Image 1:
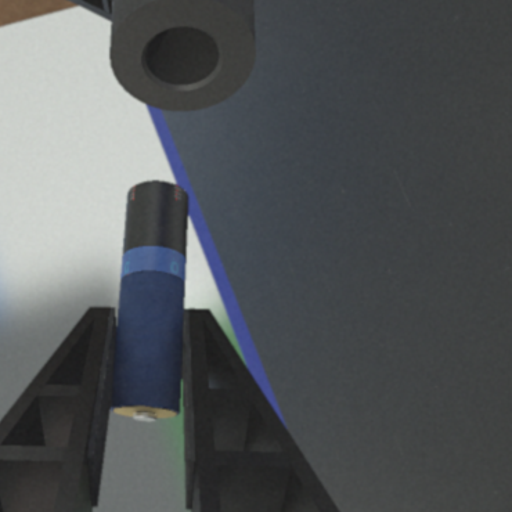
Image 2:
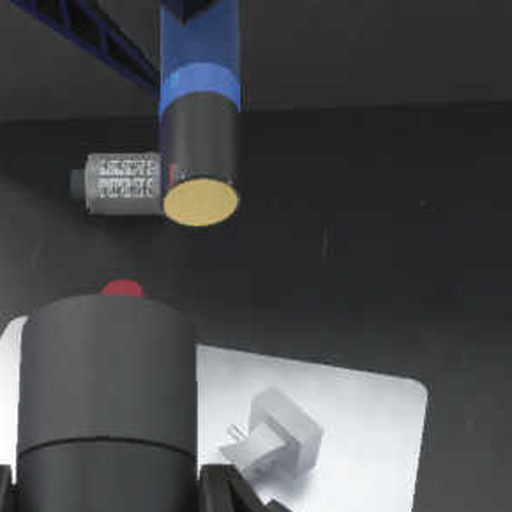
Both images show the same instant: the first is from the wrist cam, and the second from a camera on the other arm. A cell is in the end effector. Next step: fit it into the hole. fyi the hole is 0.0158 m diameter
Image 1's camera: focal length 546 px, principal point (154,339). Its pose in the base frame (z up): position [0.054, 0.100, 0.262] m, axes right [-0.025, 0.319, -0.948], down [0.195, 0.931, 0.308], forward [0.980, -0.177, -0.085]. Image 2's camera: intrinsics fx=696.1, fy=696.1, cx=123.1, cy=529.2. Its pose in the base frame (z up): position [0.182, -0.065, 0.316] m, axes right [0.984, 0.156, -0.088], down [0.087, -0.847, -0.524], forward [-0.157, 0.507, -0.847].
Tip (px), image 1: (158,196)
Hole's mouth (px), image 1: (182,61)
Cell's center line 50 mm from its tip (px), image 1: (145,412)
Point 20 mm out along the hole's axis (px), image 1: (181,140)
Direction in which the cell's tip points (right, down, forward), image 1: [0.05, -0.95, 0.29]
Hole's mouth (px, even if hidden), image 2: (109,340)
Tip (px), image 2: (200,203)
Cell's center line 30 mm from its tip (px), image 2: (199,55)
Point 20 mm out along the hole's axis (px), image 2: (110,239)
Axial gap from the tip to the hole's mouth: 22.9 mm
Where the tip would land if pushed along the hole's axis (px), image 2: (201,323)
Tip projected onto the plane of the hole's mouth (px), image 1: (160,113)
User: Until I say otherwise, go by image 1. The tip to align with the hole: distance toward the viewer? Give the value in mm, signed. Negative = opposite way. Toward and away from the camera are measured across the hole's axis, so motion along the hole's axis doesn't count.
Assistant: +16.3
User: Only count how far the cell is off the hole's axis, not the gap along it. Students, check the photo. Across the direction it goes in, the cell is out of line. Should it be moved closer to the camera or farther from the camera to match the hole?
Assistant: Closer
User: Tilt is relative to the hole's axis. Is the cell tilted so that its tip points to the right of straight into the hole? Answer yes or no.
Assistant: yes
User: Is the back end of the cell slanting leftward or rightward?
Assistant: It slants leftward.
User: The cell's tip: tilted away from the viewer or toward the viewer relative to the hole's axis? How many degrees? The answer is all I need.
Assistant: 0°
